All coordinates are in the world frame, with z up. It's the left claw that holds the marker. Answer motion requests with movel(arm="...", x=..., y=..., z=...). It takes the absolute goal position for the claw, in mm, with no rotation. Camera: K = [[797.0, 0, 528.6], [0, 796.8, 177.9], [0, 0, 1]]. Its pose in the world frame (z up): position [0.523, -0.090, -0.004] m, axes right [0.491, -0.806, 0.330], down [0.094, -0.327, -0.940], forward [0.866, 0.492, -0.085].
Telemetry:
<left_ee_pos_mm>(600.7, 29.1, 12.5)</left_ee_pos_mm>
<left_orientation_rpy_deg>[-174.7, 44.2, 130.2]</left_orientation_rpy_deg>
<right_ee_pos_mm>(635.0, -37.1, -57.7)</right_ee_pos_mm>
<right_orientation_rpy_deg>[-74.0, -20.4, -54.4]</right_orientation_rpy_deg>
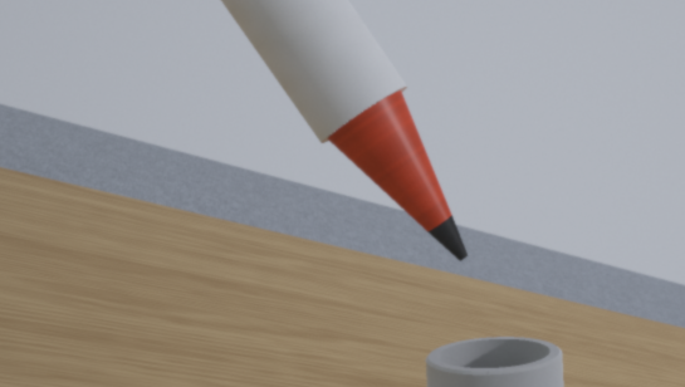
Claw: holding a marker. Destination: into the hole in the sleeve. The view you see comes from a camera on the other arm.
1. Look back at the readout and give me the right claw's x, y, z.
(635.0, -37.1, -57.7)

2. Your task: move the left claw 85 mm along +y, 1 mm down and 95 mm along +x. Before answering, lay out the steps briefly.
Now at (600.7, 29.1, 12.5)
Move by (95.0, 85.0, -1.0)
x: 600.7 + 95.0 = 695.7
y: 29.1 + 85.0 = 114.1
z: 12.5 - 1.0 = 11.5
=> movel(arm="left", x=695.7, y=114.1, z=11.5)
